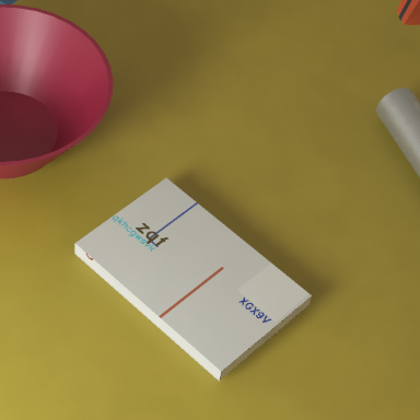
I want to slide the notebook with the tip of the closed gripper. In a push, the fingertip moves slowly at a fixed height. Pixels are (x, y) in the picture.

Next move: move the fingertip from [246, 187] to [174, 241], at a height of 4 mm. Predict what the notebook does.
It slides, and turns counterclockwise by about 20° (seen from above).

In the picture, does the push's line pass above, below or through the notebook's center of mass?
Above it

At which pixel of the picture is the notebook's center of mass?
[191, 274]
